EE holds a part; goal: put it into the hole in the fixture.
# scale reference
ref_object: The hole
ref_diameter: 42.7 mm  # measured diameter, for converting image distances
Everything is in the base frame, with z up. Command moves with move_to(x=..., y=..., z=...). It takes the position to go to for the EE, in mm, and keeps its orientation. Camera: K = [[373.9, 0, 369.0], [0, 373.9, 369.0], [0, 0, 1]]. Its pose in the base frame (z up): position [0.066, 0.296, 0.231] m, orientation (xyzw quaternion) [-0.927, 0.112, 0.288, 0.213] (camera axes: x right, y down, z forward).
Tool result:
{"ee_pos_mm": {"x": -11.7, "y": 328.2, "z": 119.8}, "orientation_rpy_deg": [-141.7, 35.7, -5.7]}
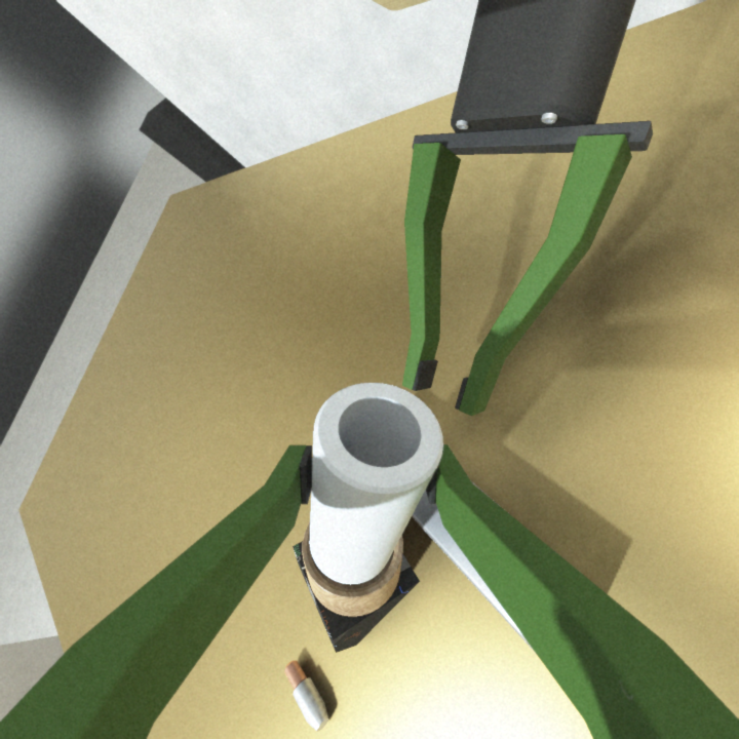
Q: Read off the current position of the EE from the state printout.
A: {"x": -11.7, "y": 328.2, "z": 119.8}

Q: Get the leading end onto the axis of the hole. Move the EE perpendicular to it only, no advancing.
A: move_to(x=-12.9, y=334.3, z=117.7)
